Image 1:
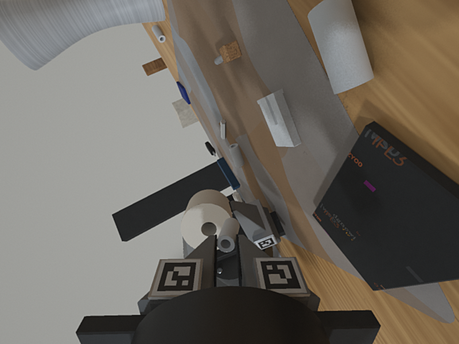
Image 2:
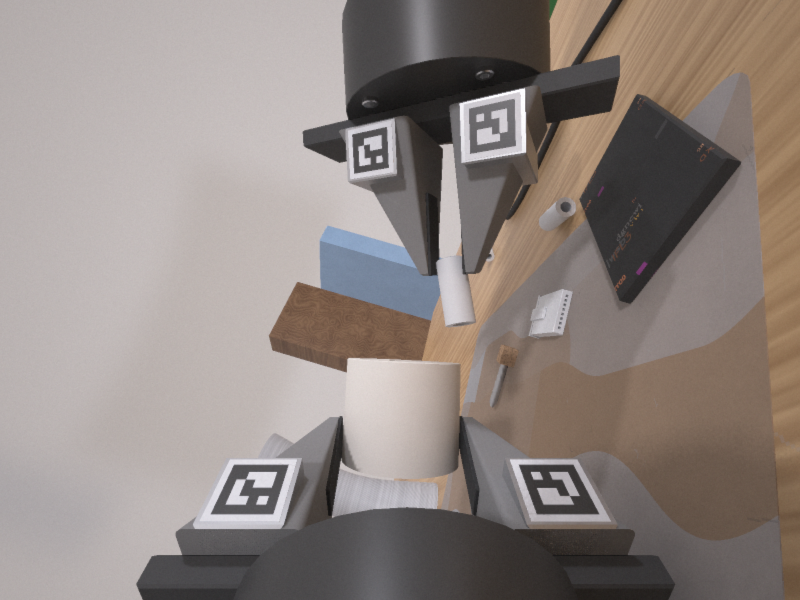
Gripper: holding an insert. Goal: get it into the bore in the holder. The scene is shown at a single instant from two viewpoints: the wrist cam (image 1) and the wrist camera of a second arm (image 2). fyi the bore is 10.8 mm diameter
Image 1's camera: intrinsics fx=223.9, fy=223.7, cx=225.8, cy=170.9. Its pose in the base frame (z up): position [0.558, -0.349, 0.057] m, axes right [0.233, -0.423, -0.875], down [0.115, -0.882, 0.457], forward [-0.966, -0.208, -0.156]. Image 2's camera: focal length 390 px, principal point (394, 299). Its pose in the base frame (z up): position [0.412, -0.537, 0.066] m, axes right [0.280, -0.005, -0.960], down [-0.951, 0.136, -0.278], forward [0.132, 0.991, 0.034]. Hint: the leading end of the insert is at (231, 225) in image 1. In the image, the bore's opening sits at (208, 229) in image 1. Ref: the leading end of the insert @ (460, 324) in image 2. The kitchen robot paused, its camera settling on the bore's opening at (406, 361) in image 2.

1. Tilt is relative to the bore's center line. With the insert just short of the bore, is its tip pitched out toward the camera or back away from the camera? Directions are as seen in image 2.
Out toward the camera
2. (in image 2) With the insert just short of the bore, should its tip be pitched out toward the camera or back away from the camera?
Back away from the camera
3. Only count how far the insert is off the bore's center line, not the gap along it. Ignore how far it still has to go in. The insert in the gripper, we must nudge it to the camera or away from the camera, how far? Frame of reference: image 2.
To the camera, 3.7 mm.
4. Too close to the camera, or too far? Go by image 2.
Too far.
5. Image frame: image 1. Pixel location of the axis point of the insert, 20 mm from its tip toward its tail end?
(226, 241)
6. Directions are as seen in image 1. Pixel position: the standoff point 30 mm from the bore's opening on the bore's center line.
(205, 254)
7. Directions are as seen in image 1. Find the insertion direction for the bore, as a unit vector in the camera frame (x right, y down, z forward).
[-0.02, -0.22, 0.98]
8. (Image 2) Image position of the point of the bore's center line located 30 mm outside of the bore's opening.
(410, 269)
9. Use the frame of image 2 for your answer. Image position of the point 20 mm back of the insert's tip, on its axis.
(451, 266)
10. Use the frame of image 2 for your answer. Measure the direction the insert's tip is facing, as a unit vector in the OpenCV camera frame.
[0.12, 0.97, -0.21]
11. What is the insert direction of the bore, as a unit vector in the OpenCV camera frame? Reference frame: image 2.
[-0.05, 0.99, -0.14]
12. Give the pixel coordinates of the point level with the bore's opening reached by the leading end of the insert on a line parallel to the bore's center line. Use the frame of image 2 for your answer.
(459, 363)
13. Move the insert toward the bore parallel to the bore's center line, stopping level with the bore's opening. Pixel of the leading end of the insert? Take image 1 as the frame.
(230, 216)
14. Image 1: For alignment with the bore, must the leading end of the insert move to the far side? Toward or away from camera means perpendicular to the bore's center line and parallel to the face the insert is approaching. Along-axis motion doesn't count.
Yes
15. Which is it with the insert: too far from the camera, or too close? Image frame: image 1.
Too close to the camera, 9.5 mm.
